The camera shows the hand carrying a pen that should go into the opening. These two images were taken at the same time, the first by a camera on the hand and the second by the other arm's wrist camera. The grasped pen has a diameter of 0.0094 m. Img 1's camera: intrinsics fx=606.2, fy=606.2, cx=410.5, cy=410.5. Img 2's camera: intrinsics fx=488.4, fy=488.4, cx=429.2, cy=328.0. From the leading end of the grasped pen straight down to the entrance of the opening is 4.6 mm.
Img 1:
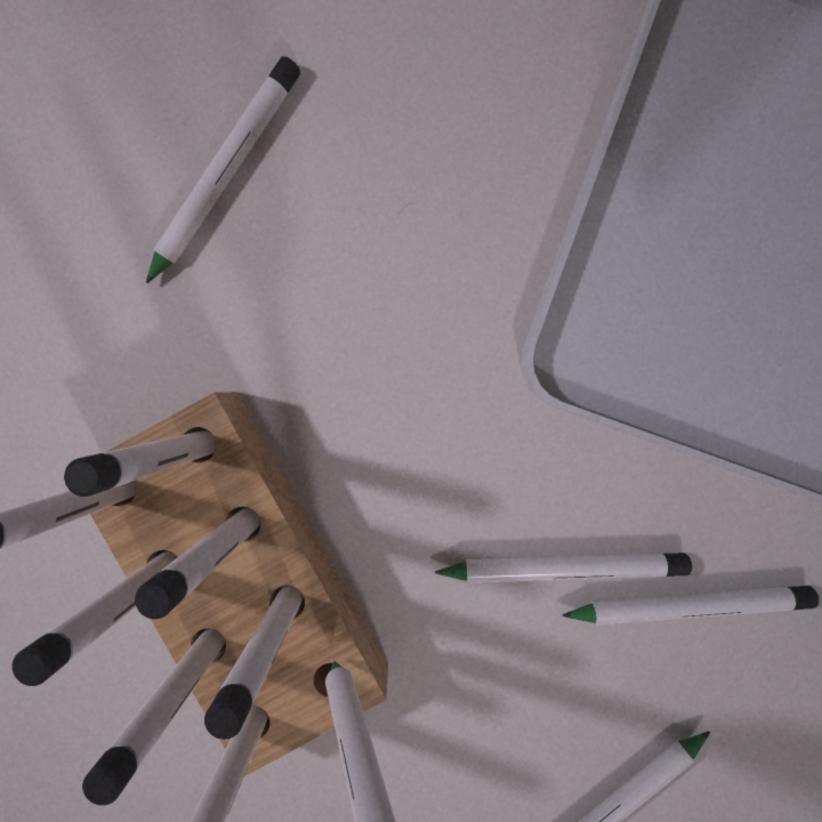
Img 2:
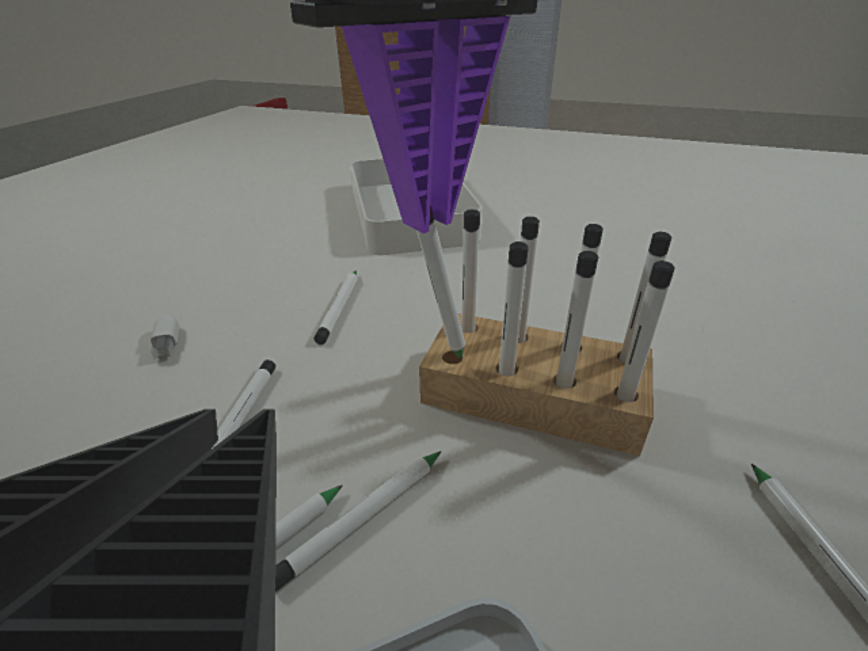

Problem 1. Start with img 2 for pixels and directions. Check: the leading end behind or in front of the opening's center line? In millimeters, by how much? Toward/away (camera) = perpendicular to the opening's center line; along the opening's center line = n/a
In front, 8 mm

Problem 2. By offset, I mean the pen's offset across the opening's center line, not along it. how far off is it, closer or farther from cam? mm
closer, 8 mm

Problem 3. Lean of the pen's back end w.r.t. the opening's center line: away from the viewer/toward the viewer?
Toward

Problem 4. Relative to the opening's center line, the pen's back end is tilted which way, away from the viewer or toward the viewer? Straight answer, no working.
Toward

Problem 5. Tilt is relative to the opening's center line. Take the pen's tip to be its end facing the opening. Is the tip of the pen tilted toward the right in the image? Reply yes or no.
yes
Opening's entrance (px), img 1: (330, 680)
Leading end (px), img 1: (334, 662)
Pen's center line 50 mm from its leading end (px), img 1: (356, 746)
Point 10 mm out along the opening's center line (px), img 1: (327, 693)
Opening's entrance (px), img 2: (452, 357)
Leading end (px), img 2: (461, 359)
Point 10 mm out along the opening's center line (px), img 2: (453, 344)
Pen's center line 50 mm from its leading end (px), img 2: (444, 295)
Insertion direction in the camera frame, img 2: [0.02, 0.81, 0.58]
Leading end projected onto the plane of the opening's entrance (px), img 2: (460, 365)
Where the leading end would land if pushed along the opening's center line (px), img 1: (335, 656)

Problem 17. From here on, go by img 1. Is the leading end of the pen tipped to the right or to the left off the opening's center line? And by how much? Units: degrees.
Left, 14 degrees

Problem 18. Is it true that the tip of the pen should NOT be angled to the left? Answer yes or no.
yes
